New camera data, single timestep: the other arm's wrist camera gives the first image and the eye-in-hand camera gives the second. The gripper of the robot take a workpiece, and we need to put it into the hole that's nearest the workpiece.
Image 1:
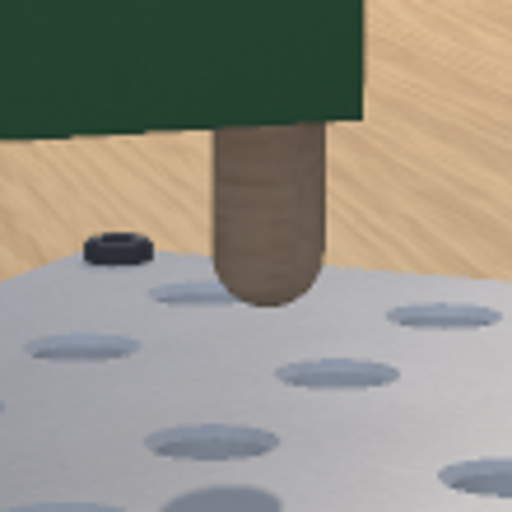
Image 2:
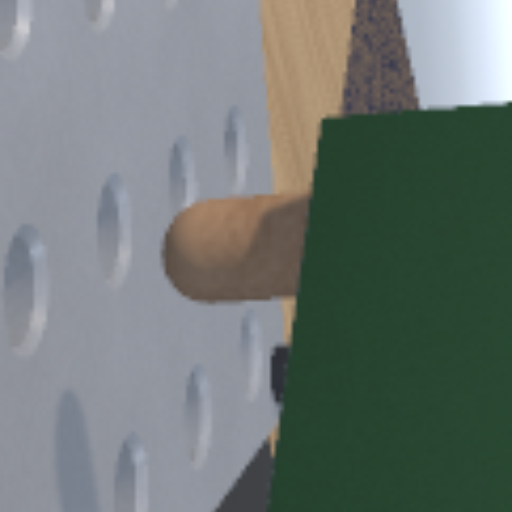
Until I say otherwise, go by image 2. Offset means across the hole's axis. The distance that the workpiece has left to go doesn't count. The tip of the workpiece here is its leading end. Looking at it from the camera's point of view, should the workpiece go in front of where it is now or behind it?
front
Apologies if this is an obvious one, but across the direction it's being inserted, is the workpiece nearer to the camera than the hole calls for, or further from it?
further
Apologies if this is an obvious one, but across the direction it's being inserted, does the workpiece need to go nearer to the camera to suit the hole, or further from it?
nearer
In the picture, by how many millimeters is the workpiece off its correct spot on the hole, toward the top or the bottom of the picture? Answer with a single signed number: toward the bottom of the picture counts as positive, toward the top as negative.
-2 mm
